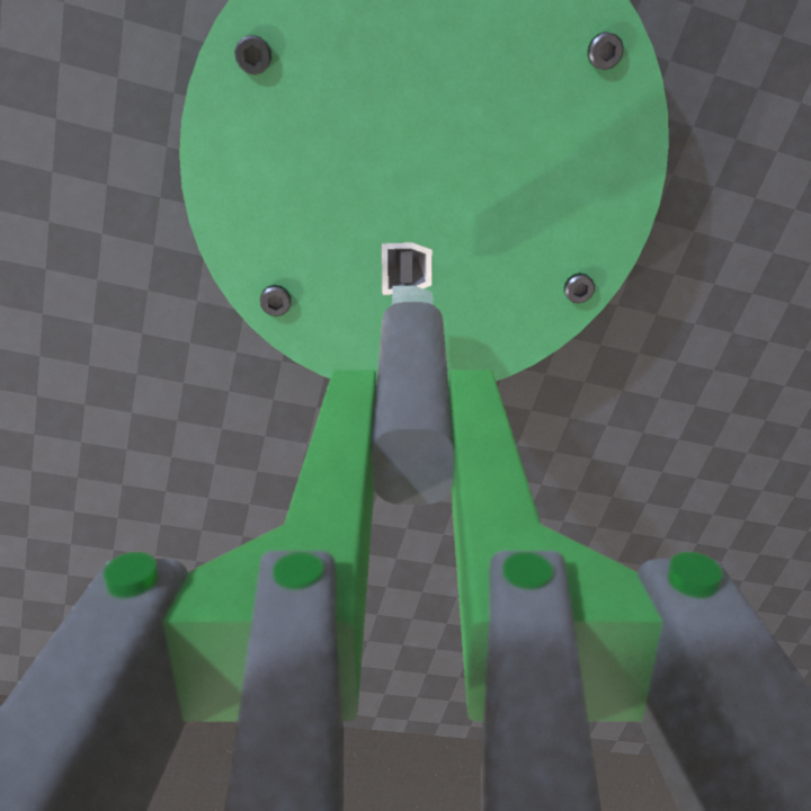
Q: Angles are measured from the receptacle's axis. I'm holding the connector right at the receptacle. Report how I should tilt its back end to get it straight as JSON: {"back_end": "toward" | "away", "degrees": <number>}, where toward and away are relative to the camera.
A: {"back_end": "away", "degrees": 2}
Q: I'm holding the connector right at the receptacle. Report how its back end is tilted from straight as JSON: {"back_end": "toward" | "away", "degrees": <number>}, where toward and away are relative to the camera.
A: {"back_end": "toward", "degrees": 2}
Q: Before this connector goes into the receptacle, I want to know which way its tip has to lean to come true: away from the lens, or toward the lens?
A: Toward the lens
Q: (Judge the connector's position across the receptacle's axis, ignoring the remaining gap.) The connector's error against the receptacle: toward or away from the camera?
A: Away
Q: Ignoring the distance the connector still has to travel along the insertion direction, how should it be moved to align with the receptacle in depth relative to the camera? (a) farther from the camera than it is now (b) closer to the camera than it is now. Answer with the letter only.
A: b
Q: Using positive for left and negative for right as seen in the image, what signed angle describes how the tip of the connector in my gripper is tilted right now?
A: -6°
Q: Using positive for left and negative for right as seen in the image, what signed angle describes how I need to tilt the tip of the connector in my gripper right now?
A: 6°
